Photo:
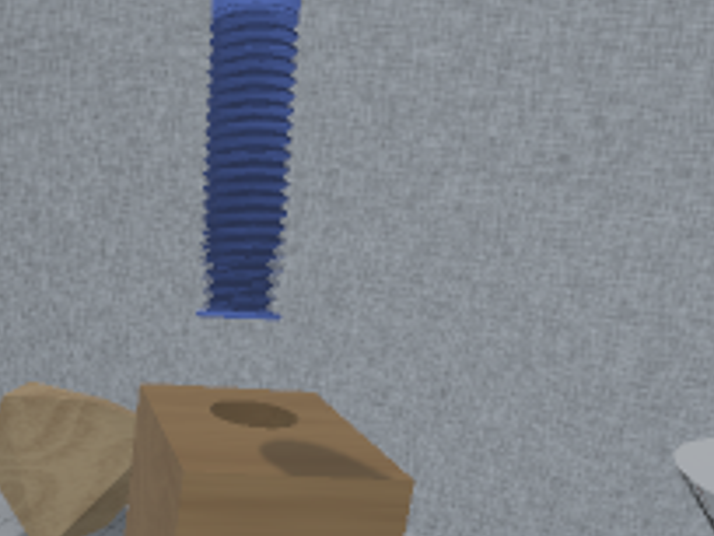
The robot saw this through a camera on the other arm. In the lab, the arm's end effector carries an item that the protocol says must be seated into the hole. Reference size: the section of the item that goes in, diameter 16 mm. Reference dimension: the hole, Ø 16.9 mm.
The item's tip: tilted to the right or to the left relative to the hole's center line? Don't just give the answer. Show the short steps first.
Tip at (238, 318)
50 mm back along its center line: (254, 36)
If it were straight, that would be at (275, 25)
The difference has a component of 21.3 px to the left
At about 5.84 px/mm, that's 21.3 / 5.84 = 3.6 mm
Its top leans asin(3.6 / 50) = 4° that way, so its tip points to the right
Answer: right

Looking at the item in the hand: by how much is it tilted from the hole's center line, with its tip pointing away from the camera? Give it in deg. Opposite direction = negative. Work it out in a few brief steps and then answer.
If it were straight, the item would be seen about 79° from end-on
It's seen about 90° from end-on
Its top leans 90 - 79 = 11° further from the camera, so its tip points nearer to the camera
Answer: -11
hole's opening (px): (253, 413)
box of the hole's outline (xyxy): [209, 400, 299, 428]
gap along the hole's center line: 18.0 mm
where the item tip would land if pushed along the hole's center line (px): (226, 412)
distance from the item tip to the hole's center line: 5.2 mm
